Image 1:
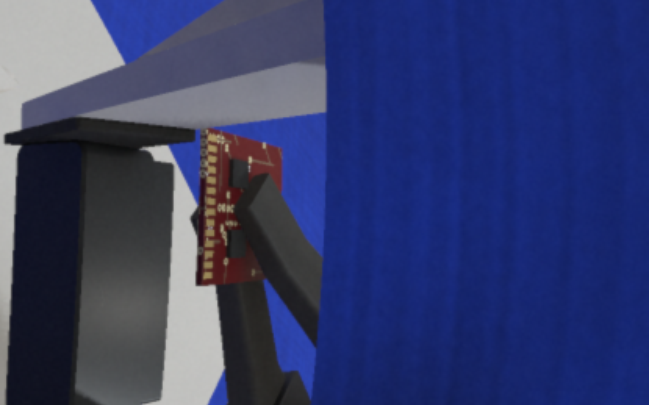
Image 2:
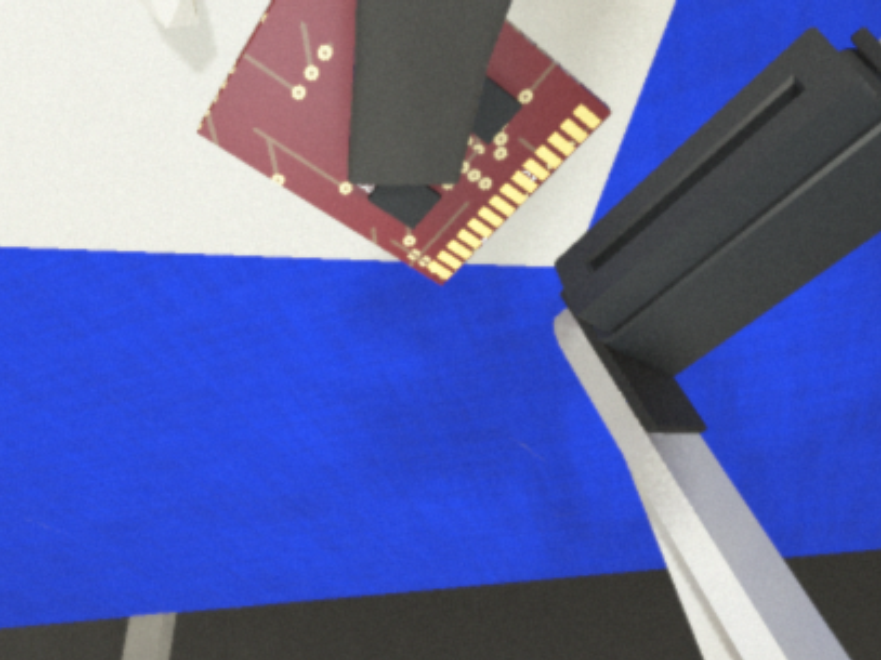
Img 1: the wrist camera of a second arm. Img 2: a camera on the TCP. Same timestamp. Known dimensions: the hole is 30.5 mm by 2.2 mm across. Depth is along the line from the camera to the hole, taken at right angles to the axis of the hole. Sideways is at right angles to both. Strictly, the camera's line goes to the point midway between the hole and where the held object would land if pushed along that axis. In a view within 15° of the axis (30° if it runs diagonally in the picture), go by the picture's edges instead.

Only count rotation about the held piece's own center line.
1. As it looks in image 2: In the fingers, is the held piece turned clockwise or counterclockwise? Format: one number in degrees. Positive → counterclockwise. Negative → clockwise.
+11.4
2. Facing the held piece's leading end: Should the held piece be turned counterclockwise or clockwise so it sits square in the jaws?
Counterclockwise
